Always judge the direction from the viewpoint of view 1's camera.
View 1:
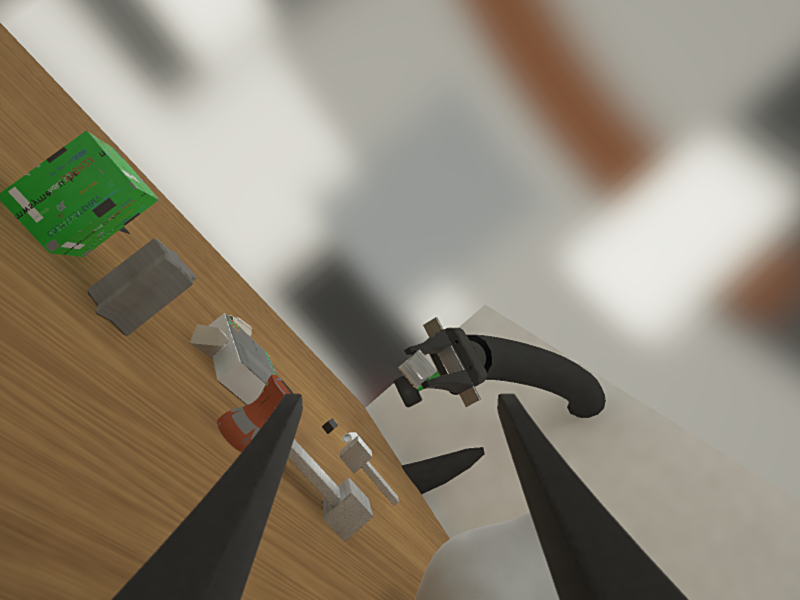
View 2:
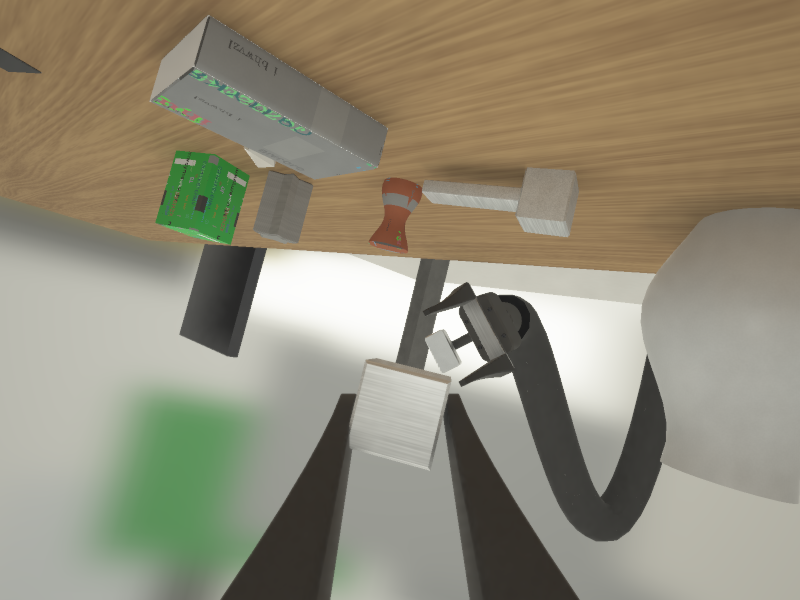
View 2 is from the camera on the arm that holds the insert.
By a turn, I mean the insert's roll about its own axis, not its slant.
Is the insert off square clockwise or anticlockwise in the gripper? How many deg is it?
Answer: 14° anticlockwise
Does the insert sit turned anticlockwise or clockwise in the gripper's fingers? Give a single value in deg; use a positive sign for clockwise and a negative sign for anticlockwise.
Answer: -14
